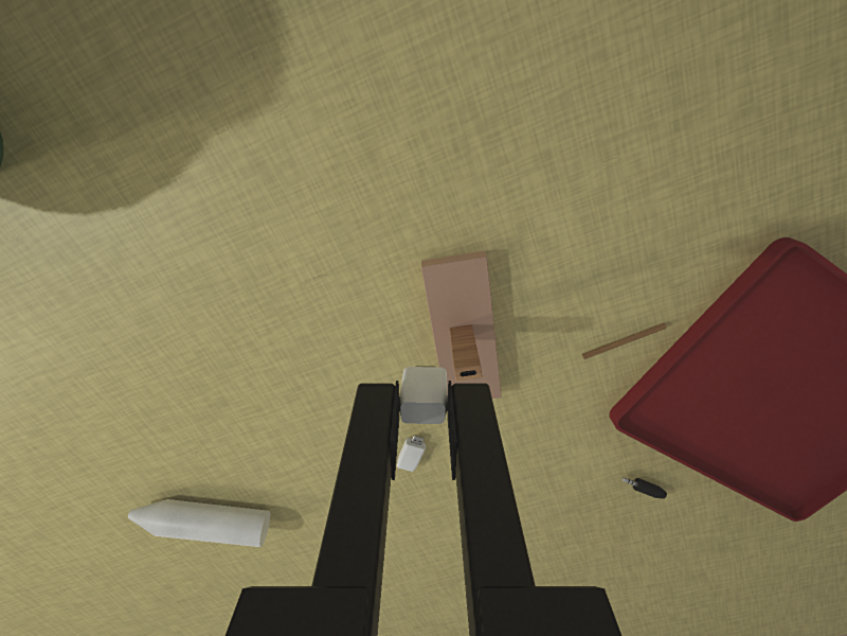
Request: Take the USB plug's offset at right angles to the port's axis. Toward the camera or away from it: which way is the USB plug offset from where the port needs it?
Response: Toward
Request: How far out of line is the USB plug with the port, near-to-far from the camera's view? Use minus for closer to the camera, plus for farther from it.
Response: -42.8 mm
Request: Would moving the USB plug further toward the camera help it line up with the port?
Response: No
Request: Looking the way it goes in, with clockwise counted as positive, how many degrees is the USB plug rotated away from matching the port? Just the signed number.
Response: +9
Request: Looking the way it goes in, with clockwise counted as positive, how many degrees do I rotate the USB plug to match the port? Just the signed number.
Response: -9
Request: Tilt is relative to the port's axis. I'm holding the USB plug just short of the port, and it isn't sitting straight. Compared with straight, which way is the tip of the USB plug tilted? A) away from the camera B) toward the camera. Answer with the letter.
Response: A
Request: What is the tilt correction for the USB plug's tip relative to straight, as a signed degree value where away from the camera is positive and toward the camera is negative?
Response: -7°
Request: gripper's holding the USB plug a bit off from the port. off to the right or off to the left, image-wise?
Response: to the left
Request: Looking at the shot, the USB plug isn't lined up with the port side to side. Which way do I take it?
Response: Right
